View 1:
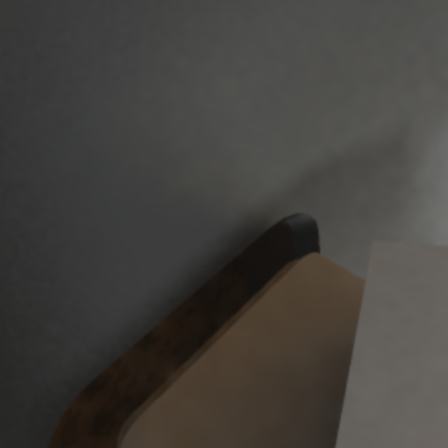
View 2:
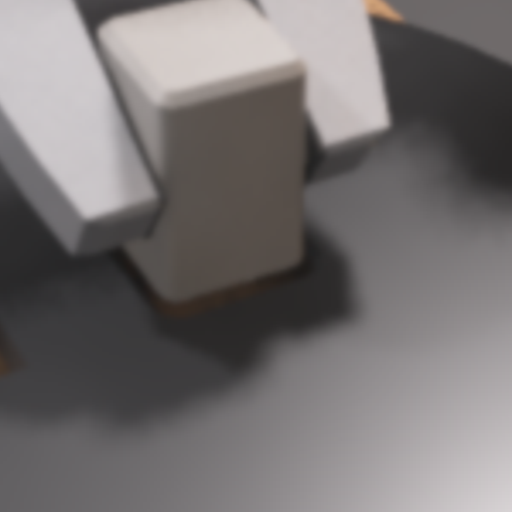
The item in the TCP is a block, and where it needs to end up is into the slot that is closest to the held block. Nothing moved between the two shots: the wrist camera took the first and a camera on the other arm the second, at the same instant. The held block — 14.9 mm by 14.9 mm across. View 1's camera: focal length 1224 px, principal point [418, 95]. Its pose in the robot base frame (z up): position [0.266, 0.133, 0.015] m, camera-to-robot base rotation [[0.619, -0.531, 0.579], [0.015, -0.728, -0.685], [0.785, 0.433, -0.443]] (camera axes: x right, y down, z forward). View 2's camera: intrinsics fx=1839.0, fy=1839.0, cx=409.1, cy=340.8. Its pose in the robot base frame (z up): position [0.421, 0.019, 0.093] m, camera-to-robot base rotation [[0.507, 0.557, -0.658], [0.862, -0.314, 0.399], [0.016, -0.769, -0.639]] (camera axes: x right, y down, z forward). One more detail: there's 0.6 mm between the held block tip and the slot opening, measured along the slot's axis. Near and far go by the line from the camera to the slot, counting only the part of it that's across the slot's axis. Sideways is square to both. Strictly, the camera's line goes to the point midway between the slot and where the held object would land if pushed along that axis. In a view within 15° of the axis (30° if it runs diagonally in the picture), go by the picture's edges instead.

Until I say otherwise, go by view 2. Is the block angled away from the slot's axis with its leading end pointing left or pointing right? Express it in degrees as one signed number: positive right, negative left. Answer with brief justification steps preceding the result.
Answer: Leading end at [204, 246]
20 mm back along its center line: [202, 72]
If it were straight, that would be at [192, 69]
The difference has a component of 10.1 px right
At about 11.14 px/mm, that's 10.1 / 11.14 = 0.9 mm
Its back end leans asin(0.9 / 20) = 3° that way, so its leading end points left
=> -3
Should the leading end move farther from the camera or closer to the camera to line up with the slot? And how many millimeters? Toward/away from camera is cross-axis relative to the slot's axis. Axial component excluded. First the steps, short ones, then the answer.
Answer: View 2: leading end at [204, 246], slot at [208, 245]
View 1: leading end at [226, 411], slot at [206, 406]
Let g be the gap along the axis, d the offset away from view 2's camera, and s the offset to the right in view 2
s ≈ -0.4 mm
In view 2 it looks -0.1 mm out along the axis: 0.8 g + 0.6 d = -0.1
In view 1 it looks 1.0 mm out along the axis: 0.89 g - 0.31 d - 0.32 s = 1.0
Solving: g = 0.6 mm, d = -1.0 mm
=> farther, 1.0 mm
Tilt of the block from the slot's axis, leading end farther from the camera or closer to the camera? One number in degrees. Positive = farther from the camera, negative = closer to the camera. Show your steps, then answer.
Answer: If it were straight, the block would be seen about 53° from end-on
It's seen about 52° from end-on
Its back end leans 53 - 52 = 1° closer to the camera, so its leading end points farther from the camera
=> 1
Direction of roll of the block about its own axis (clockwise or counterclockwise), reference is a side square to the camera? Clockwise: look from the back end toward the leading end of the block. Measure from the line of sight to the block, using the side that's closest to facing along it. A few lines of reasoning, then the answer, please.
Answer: Across its leading end, its midline runs from [143, 264] to [263, 229]
Square to the camera, that would run from [137, 247] to [271, 246]
So it's rolled about 25° counterclockwise
=> counterclockwise
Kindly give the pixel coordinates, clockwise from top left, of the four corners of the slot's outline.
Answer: [98, 226], [246, 180], [322, 264], [167, 316]
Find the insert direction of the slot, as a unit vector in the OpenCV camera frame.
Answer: [-0.02, 0.77, 0.64]
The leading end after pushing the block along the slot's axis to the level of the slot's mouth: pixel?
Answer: [205, 251]
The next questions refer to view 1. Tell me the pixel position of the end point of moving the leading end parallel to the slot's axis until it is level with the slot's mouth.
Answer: [218, 405]
